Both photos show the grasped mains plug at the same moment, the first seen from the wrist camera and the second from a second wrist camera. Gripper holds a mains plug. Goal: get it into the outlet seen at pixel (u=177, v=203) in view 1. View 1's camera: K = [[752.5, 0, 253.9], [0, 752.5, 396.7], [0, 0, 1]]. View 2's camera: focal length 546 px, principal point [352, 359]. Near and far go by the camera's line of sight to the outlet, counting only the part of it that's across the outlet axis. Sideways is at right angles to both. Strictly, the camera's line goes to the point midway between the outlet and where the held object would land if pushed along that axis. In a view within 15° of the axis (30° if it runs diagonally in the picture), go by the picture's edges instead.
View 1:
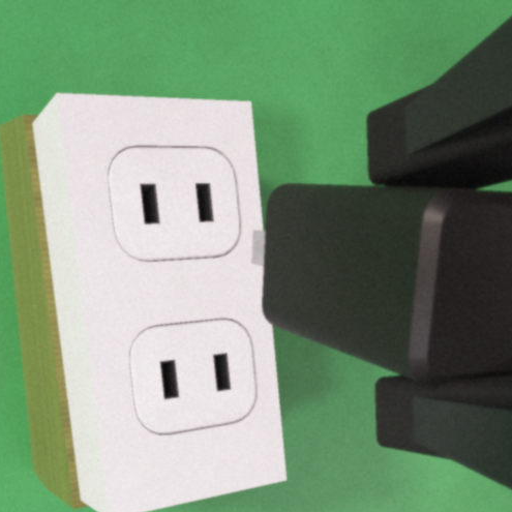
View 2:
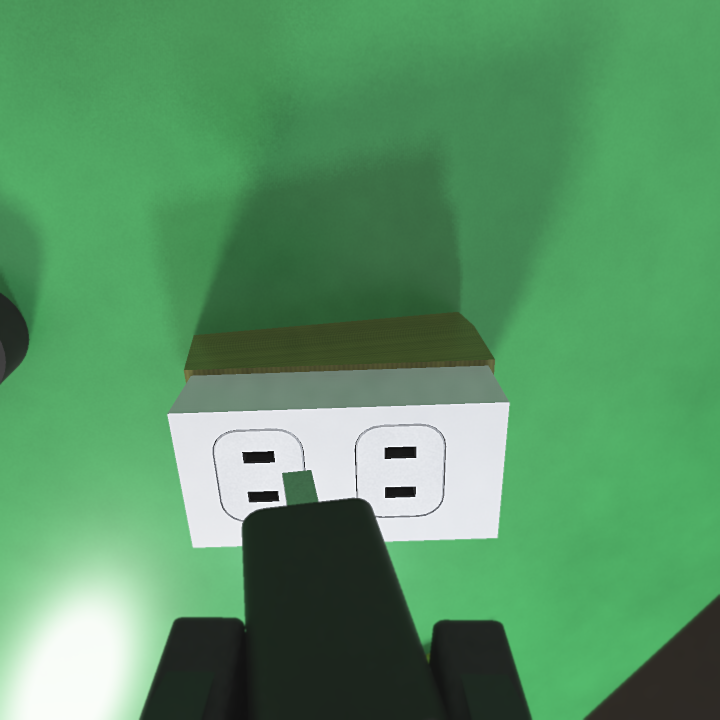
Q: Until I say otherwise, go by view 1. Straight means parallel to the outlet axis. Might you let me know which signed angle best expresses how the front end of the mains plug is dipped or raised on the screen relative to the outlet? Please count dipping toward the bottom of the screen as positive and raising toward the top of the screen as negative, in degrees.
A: -11°

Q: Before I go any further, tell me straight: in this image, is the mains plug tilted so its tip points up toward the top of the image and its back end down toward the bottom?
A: Yes

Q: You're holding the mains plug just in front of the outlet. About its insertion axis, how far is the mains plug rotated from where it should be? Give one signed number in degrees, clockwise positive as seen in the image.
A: +3°

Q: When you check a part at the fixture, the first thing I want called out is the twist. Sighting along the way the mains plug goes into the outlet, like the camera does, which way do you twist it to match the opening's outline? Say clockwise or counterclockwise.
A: counterclockwise

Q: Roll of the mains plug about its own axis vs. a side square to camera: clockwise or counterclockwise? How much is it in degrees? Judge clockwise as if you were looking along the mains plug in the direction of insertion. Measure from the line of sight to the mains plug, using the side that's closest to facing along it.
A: Counterclockwise, 9°

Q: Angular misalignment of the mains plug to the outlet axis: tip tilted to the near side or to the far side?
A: Far side

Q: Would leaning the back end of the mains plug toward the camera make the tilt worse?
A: Yes

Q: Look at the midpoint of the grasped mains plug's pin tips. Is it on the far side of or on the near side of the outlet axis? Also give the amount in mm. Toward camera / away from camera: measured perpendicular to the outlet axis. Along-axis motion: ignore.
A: Far side, 8 mm

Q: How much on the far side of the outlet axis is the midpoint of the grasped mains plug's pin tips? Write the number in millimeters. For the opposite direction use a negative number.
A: 8
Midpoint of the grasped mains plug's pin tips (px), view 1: [283, 247]
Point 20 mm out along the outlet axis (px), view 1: [217, 185]
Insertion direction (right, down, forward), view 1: [-0.47, -0.06, 0.88]
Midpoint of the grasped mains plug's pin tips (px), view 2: [297, 496]
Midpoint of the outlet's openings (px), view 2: [261, 477]
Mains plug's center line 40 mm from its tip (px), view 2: [327, 660]
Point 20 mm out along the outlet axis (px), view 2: [248, 527]
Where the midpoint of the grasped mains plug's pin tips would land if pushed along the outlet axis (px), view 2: [304, 439]
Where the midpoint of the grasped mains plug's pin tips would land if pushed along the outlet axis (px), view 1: [230, 259]

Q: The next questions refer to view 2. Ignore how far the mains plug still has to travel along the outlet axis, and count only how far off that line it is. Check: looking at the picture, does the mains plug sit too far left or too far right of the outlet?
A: Too far right

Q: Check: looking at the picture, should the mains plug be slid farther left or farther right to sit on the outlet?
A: Farther left
